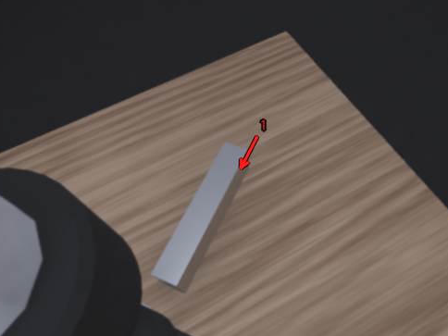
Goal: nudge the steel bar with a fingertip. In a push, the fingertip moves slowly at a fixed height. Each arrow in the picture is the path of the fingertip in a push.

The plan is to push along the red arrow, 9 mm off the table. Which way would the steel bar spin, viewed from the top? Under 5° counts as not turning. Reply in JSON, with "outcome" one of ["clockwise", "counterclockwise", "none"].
{"outcome": "none"}
